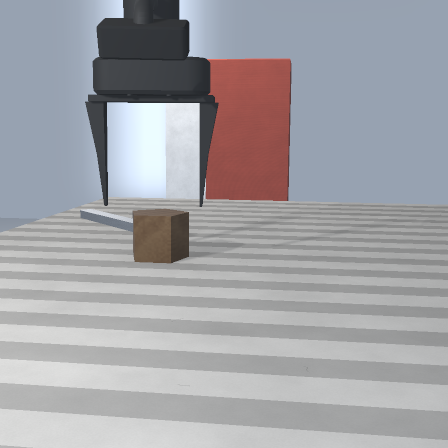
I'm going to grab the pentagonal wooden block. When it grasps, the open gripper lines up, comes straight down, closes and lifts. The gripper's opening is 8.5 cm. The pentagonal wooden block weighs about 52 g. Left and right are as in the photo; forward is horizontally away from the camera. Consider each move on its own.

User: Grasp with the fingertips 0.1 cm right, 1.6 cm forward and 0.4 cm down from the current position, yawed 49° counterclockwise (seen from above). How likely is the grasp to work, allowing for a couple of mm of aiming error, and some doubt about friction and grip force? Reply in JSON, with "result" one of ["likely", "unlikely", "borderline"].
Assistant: {"result": "unlikely"}

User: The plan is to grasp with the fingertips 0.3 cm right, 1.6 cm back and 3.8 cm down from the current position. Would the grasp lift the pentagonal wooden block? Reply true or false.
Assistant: false

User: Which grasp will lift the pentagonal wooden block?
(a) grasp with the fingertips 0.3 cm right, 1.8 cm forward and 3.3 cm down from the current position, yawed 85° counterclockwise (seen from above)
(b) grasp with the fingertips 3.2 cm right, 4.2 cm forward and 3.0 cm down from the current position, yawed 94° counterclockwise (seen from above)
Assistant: (a)

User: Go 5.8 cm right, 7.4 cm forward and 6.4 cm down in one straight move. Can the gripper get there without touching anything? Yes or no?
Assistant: No

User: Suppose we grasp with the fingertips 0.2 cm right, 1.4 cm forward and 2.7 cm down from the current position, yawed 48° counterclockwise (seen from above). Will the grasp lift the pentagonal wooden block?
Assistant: Yes.

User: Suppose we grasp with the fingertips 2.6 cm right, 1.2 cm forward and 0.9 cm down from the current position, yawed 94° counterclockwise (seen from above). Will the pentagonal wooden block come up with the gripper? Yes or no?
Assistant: No

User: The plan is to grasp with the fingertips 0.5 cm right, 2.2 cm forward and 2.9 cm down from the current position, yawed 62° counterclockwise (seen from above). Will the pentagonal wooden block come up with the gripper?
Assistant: Yes

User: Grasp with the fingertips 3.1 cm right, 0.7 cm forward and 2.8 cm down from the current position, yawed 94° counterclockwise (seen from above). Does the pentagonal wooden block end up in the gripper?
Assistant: No.

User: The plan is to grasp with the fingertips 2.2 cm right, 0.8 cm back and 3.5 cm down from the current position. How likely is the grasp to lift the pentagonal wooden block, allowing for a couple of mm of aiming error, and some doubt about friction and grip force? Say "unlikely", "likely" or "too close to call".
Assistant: unlikely
